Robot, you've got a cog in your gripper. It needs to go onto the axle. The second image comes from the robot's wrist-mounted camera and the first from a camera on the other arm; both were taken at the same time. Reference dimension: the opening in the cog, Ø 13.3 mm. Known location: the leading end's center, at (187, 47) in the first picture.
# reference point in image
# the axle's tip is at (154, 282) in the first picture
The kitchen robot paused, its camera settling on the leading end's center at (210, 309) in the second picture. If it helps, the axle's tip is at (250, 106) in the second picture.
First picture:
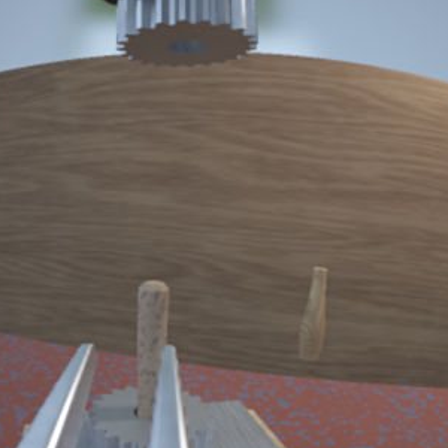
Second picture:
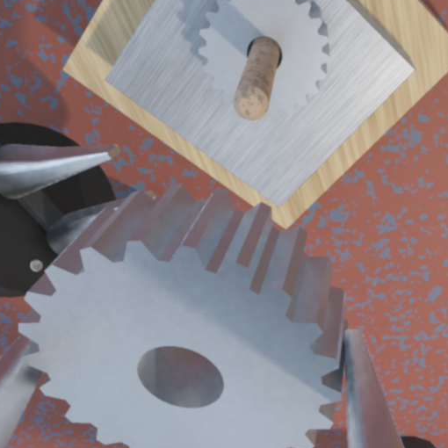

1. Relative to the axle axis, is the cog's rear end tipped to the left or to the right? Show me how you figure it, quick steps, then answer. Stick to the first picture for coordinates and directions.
Leading end at (187, 47)
10 mm back along its center line: (186, 22)
If it were straight, that would be at (190, 22)
The difference has a component of 3.2 px to the left
At about 2.86 px/mm, that's 3.2 / 2.86 = 1.1 mm
Its rear end leans asin(1.1 / 10) = 6° that way, so its leading end points to the right
Answer: left
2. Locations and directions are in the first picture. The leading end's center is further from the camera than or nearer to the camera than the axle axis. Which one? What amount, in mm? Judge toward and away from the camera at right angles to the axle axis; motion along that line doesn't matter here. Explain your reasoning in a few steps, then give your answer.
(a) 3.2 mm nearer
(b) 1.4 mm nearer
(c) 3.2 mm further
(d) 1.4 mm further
The first picture: leading end at (187, 47), axle at (154, 282)
The second picture: leading end at (210, 309), axle at (250, 106)
Let g be the gap along the axis, d the offset away from the first picture's camera, and s the offset to the right in the first picture
s ≈ 4.7 mm
In the first picture it looks 81.8 mm out along the axis: 0.98 g + 0.19 d = 81.8
In the second picture it looks 35.3 mm out along the axis: 0.38 g - 0.77 d + 0.51 s = 35.3
Solving: g = 83.7 mm, d = -1.4 mm
Answer: b
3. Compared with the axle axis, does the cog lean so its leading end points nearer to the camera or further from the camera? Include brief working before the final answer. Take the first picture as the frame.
Leading end at (187, 47)
10 mm back along its center line: (186, 22)
If it were straight, that would be at (190, 22)
The difference has a component of 0.6 px nearer to the camera
At about 1.21 px/mm, that's 0.6 / 1.21 = 0.5 mm
Its rear end leans asin(0.5 / 10) = 3° that way, so its leading end points further from the camera
Answer: further
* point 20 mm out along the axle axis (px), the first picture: (157, 224)
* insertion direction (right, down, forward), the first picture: [-0.08, 0.97, 0.22]
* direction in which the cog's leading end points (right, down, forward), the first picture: [0.02, 0.96, 0.29]
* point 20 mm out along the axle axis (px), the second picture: (242, 134)
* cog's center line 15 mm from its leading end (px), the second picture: (183, 371)
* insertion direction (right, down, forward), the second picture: [-0.01, -0.62, 0.79]
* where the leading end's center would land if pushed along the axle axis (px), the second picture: (256, 121)
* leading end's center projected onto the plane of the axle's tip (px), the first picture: (167, 284)
